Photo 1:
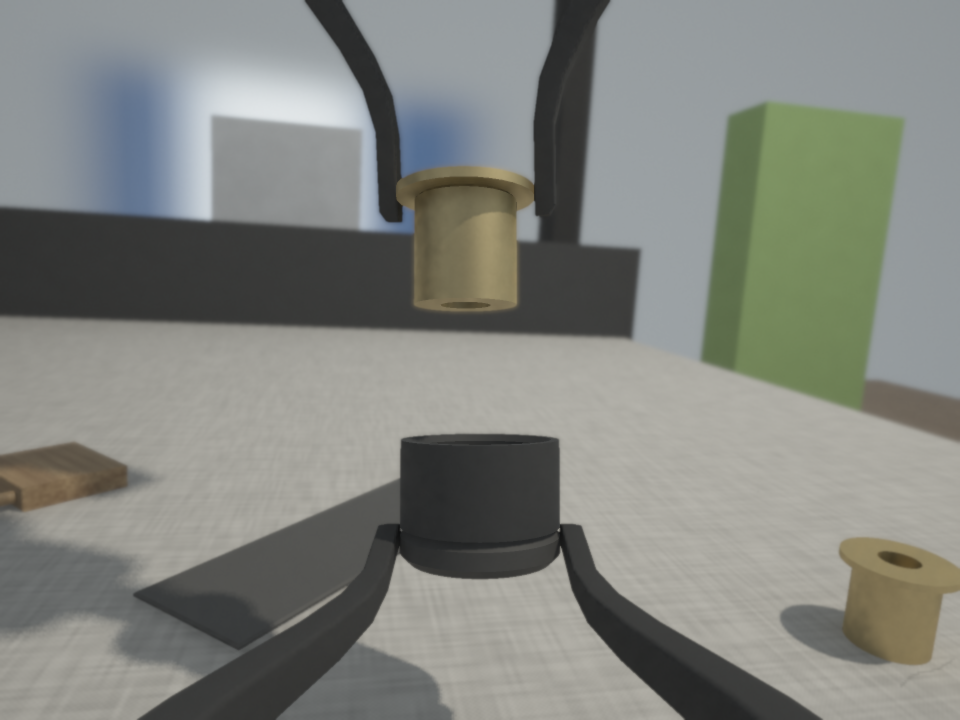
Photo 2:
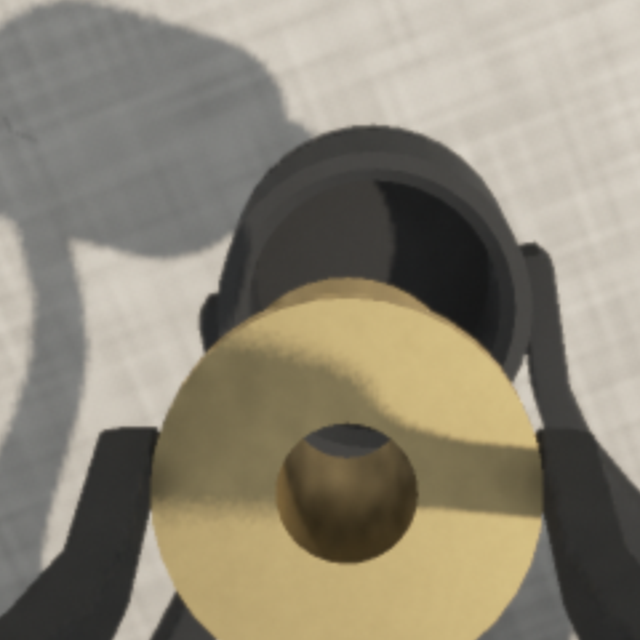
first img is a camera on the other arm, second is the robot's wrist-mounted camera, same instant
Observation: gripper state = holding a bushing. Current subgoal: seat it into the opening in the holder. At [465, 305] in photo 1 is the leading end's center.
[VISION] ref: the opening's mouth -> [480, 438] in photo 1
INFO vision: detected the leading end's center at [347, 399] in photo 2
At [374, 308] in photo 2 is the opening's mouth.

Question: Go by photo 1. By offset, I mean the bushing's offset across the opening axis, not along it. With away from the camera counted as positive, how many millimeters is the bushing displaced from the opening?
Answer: -0.9 mm

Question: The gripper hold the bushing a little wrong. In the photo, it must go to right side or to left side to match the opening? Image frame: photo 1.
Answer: Right side
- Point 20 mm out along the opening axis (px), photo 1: [480, 340]
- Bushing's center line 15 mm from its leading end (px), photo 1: [465, 232]
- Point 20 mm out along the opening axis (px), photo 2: [377, 360]
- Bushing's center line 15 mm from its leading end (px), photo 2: [346, 454]
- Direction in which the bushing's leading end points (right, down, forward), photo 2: [0.00, -0.04, 1.00]
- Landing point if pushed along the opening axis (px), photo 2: [347, 322]
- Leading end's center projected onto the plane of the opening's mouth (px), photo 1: [465, 439]
